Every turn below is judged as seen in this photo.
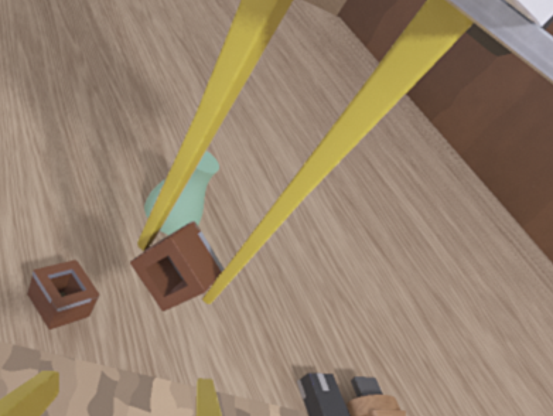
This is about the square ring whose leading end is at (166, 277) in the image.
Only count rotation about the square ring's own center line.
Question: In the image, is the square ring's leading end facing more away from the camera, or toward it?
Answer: Toward
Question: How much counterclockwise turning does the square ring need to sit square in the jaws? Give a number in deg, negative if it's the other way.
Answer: 22
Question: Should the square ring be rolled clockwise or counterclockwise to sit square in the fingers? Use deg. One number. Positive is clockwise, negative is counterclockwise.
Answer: -22
